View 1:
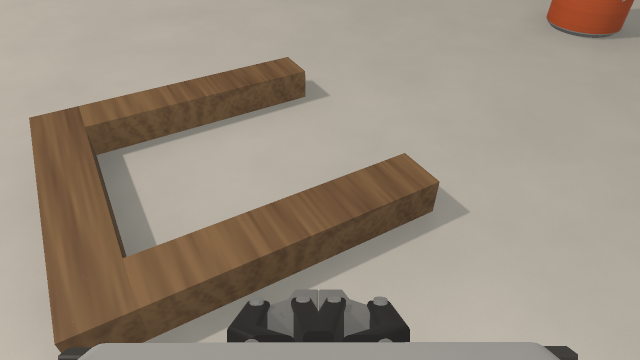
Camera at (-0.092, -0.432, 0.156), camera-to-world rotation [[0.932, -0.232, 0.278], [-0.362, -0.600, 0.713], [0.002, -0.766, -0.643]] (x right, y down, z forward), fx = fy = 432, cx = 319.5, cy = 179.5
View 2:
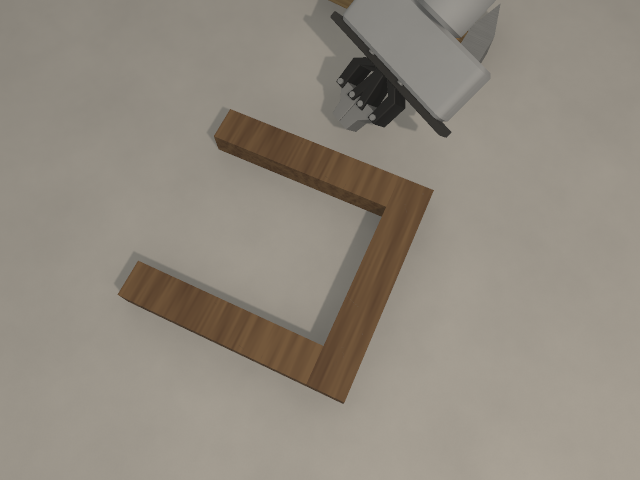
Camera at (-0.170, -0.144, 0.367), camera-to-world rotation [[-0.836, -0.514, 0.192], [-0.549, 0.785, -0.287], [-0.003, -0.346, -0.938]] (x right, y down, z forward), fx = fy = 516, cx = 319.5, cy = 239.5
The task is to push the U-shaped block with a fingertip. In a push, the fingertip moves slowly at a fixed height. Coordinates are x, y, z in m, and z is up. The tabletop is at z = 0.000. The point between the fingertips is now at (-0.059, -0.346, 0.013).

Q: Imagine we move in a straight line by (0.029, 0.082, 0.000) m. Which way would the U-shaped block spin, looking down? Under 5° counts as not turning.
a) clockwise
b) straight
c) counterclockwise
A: c
